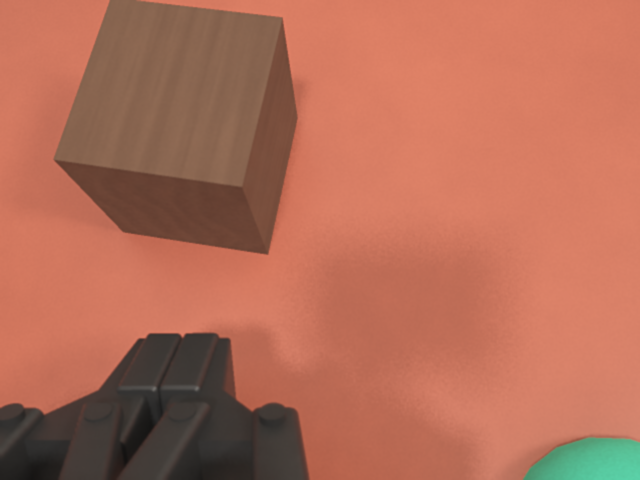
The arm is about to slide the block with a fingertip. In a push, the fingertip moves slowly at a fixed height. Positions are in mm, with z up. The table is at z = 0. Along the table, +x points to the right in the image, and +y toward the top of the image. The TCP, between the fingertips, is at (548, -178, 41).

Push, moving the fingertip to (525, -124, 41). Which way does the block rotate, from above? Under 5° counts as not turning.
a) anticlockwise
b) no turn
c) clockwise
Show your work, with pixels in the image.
The push goes from (188, 373) to (112, 151).
In the image, it goes mostly up.
The center of mass is at (195, 135). Projected to the push's height, it's at (179, 102).
The push's line passes left of the center of mass.
Pushing up, left of the center of mass, turns it clockwise.
Answer: c
